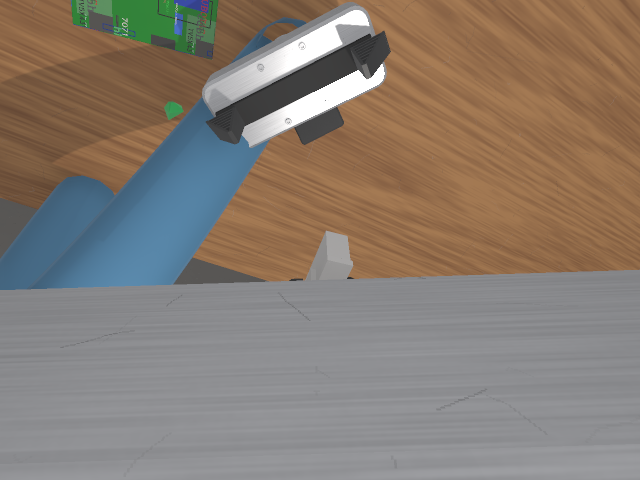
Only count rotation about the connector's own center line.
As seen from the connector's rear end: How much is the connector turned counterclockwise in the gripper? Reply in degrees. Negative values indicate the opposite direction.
-19
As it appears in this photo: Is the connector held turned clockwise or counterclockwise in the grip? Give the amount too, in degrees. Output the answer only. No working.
19° clockwise
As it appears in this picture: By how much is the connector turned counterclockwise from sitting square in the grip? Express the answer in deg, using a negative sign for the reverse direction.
-19
